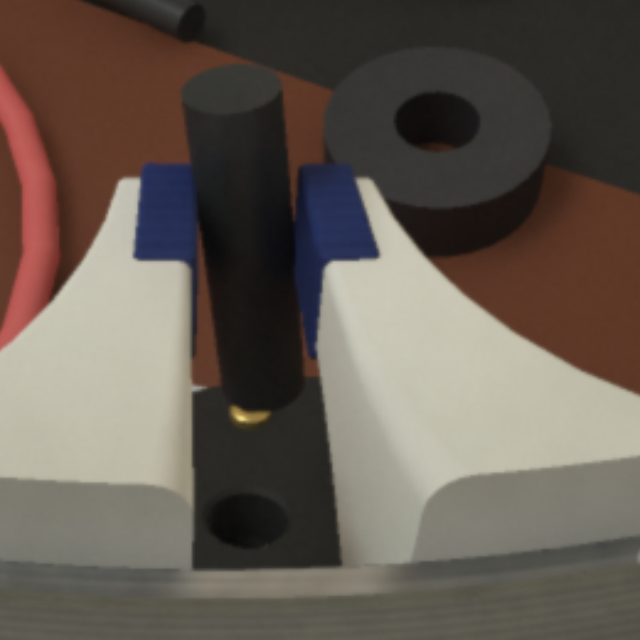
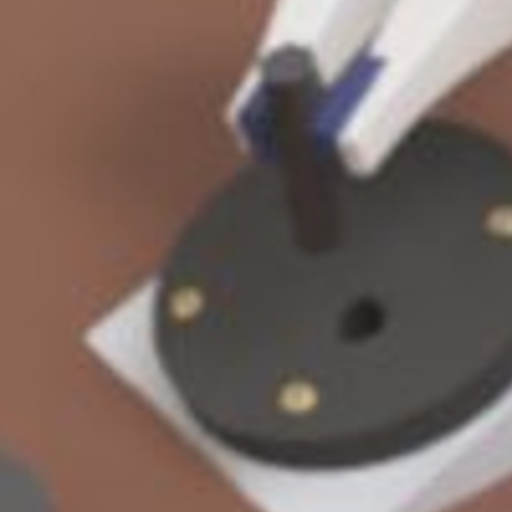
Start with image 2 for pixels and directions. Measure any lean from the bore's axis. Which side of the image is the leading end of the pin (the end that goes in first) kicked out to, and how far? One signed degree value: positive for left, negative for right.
10.1°
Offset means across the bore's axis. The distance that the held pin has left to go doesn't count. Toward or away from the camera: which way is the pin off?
Away from the camera
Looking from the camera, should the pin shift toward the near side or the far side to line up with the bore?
Near side
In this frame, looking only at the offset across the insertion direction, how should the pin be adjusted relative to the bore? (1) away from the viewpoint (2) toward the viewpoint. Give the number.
2
